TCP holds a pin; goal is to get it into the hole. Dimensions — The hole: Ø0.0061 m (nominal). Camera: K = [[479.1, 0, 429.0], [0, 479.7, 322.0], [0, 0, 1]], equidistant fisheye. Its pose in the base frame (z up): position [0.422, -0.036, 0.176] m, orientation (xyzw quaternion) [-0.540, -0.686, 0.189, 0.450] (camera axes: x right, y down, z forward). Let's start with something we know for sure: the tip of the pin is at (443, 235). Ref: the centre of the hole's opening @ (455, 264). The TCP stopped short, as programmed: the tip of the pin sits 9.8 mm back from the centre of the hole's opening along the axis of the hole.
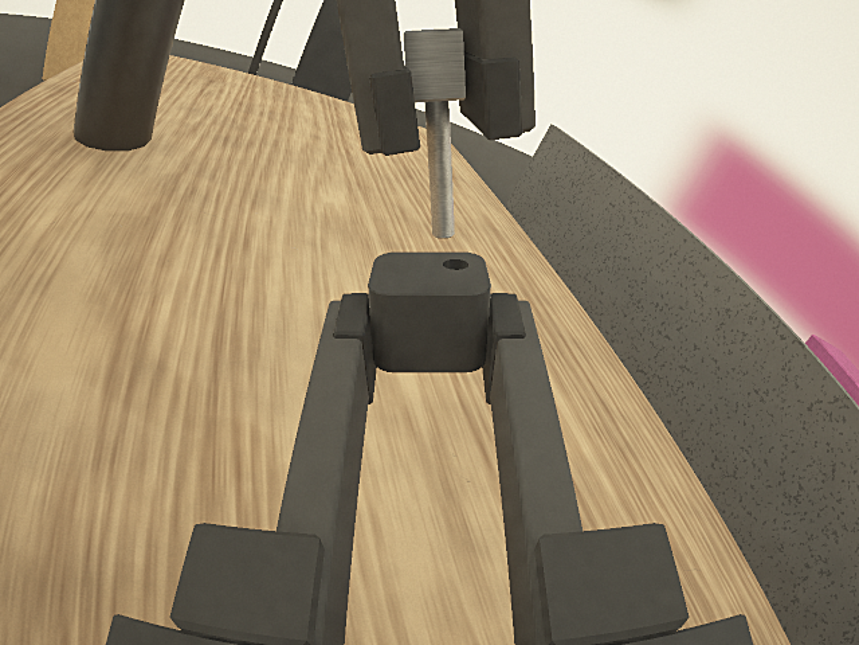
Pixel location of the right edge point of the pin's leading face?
(452, 235)
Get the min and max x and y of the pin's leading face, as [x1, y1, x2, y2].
[434, 232, 452, 238]
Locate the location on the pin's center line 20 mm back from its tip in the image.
(438, 140)
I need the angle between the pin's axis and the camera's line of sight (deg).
69
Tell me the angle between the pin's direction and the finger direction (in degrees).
8
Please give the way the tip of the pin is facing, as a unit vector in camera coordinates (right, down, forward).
[0.06, 0.85, 0.52]
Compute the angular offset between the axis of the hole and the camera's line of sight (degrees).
66
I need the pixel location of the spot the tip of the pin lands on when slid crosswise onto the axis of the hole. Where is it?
(456, 224)
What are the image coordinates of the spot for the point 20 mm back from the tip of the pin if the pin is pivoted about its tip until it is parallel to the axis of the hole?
(444, 140)
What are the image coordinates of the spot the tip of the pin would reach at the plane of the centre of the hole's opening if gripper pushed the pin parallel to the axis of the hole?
(443, 277)
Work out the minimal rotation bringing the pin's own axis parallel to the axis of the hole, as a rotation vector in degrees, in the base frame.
[-3, 0, 0]
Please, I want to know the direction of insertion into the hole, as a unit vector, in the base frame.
[0.07, 0.41, -0.91]
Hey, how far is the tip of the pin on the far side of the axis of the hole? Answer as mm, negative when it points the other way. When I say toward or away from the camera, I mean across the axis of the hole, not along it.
-7.4
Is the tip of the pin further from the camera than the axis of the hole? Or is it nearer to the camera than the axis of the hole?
Nearer
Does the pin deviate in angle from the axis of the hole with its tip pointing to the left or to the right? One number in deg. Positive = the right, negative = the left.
+3
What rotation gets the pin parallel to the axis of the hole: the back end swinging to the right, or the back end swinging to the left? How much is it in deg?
3° right
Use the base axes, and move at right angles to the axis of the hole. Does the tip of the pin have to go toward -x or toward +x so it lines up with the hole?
-x
